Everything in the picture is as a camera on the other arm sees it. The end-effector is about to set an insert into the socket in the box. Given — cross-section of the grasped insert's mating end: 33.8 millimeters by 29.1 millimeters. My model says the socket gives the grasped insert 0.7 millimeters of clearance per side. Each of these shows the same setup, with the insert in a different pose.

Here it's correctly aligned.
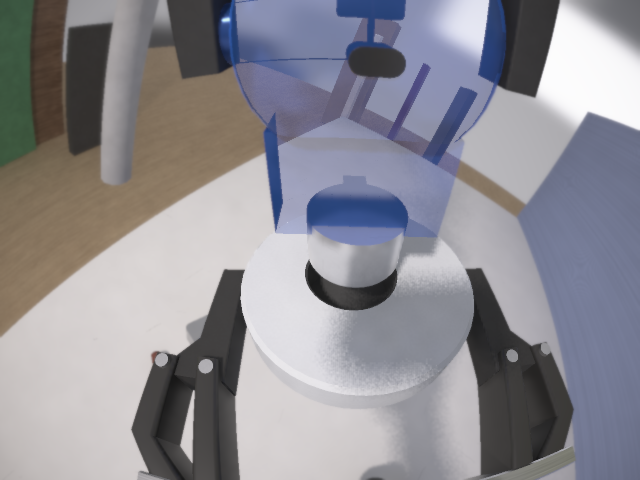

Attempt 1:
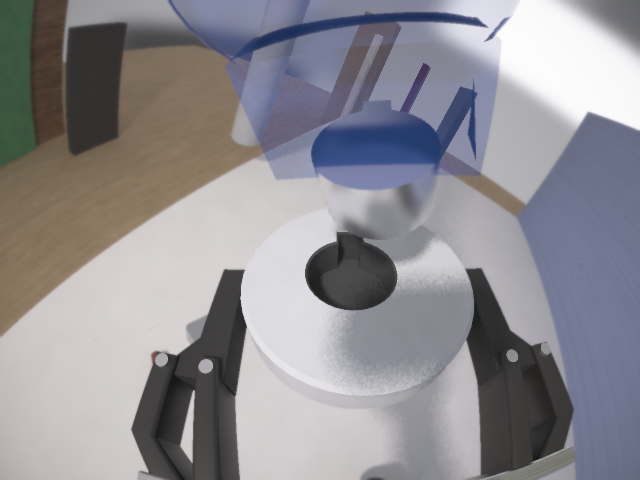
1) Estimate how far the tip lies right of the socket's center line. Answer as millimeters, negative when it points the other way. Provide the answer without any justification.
6
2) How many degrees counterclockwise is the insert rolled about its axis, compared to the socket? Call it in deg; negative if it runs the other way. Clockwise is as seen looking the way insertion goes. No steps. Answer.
-9
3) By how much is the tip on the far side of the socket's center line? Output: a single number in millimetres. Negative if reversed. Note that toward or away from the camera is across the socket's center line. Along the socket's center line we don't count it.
-2
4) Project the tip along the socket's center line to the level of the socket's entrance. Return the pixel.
(367, 277)

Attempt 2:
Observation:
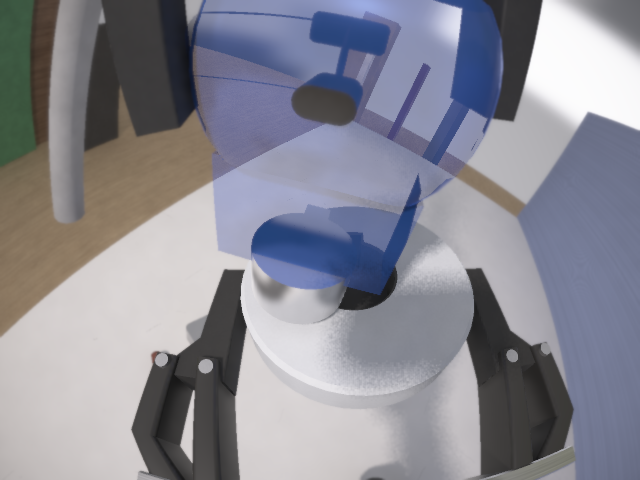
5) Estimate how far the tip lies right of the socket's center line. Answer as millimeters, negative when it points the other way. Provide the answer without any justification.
-18
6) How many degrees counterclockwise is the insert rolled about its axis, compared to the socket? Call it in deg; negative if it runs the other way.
-9
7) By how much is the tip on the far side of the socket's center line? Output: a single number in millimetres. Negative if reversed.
-9
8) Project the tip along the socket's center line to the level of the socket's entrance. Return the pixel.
(298, 292)
